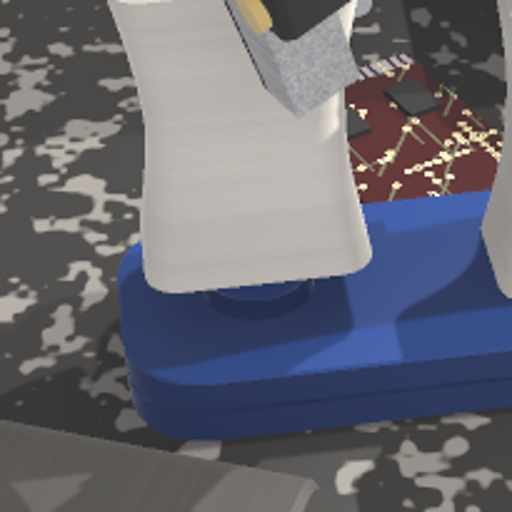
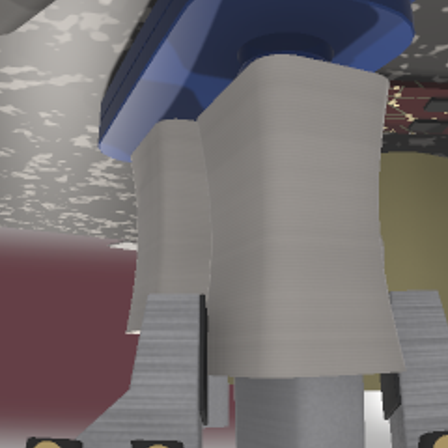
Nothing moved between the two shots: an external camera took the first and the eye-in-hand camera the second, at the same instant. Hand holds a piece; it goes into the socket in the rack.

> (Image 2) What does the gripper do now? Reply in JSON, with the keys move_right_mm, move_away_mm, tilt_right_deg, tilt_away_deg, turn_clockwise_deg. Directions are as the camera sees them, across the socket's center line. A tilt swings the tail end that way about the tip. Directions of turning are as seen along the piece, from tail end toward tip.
{"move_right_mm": 0.0, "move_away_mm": 0.0, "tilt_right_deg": 0, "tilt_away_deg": 0, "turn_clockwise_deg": 0}
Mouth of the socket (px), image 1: (258, 284)
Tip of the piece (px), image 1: (256, 268)
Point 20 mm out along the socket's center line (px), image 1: (248, 169)
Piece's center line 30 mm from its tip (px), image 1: (240, 86)
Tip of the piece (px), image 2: (286, 71)
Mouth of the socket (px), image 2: (285, 55)
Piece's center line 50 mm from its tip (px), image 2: (293, 377)
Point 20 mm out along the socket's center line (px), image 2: (288, 167)
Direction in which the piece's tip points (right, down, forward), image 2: [-0.02, -0.98, 0.21]
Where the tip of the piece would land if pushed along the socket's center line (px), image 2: (285, 55)
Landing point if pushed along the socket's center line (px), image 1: (258, 284)
